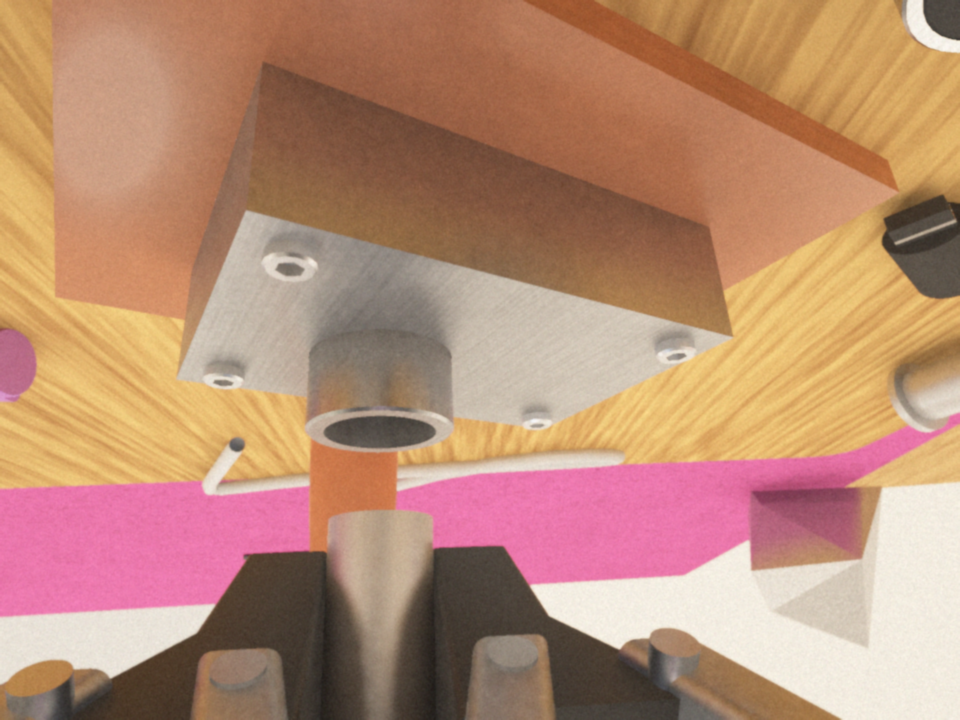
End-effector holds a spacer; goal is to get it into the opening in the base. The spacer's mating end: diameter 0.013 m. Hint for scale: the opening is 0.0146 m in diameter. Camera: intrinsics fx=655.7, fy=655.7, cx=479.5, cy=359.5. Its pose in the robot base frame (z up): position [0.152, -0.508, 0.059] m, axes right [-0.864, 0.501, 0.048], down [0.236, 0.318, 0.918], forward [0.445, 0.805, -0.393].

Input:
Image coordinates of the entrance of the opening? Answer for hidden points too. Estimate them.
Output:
(380,433)
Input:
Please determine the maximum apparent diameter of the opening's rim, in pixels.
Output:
113 px
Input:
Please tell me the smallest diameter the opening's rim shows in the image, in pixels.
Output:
33 px
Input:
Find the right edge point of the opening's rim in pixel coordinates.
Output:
(436,433)
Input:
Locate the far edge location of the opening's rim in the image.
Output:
(380,448)
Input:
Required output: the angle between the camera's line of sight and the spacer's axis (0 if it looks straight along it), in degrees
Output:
80.2°
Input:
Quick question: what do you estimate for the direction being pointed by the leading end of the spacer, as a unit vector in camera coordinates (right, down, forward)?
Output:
[-0.05, -0.92, 0.39]
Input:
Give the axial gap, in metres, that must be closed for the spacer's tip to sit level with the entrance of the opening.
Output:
0.0108 m
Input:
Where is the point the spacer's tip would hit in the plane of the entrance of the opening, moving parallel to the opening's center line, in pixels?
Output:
(382,436)
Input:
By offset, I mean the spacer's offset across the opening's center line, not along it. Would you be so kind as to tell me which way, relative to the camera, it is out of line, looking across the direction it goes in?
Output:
Away from the camera
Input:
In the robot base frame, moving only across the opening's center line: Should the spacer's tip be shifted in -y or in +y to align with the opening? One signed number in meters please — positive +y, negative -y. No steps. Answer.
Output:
-0.0014
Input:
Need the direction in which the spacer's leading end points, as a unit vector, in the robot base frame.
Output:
[0.00, 0.00, -1.00]
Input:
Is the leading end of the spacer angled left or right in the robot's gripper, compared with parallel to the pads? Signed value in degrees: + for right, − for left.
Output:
0.1
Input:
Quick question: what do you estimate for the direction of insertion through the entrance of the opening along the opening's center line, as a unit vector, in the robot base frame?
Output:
[0.00, 0.00, -1.00]
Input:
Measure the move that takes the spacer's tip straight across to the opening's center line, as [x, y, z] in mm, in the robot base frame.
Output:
[-0.8, -1.4, 0.0]
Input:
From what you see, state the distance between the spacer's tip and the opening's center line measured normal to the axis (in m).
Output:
0.0016 m
